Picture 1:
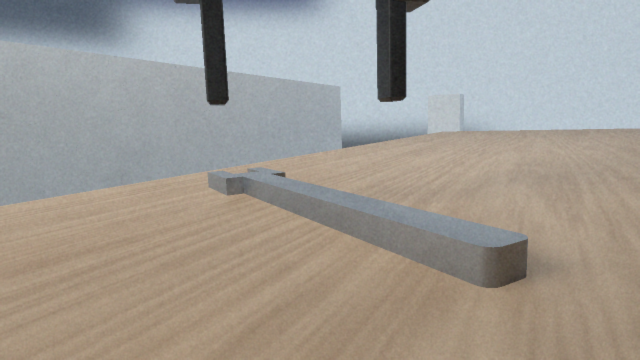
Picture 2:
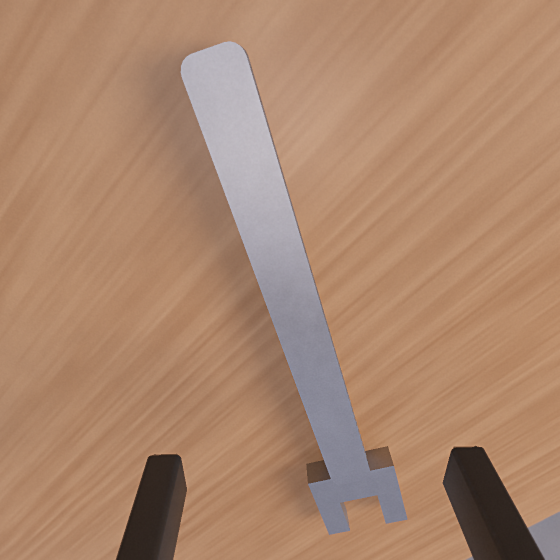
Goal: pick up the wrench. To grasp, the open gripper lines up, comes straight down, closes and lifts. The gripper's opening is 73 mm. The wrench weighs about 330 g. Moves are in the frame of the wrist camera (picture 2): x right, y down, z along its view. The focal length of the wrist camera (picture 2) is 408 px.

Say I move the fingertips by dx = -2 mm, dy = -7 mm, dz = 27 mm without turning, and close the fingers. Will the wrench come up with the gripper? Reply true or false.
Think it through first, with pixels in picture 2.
Open fingertips: [198, 411] and [407, 406]
Their height above the table: 22 mm
Way in: clear.
Between the pads: nothing. They close 12 mm short of it.
Answer: false
